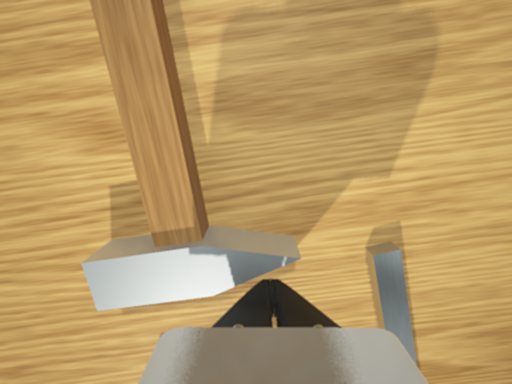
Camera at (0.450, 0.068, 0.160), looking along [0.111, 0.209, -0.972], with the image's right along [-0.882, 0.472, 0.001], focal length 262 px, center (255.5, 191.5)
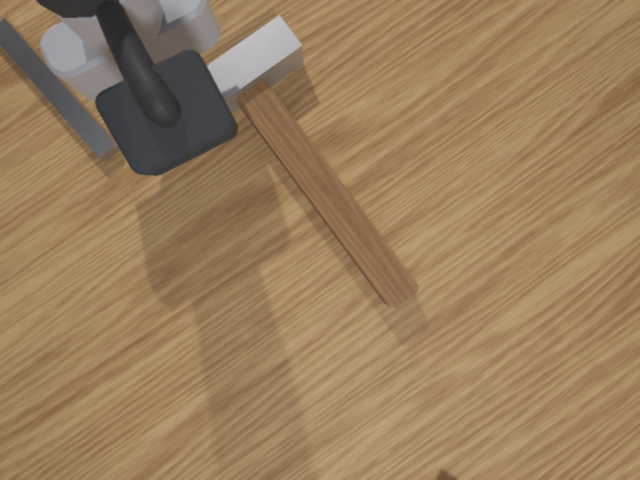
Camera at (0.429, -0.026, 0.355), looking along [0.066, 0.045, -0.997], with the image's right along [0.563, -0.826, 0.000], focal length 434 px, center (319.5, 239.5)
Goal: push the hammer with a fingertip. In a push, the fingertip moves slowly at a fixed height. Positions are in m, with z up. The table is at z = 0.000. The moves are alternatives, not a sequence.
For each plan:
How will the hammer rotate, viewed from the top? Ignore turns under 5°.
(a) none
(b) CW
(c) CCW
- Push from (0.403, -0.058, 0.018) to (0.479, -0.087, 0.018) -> c
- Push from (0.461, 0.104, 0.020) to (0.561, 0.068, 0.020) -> c
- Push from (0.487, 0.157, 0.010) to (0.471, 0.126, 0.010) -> c
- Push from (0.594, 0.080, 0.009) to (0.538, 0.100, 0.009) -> a
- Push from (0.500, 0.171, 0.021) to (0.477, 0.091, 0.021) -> c
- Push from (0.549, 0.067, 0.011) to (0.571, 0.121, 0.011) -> c
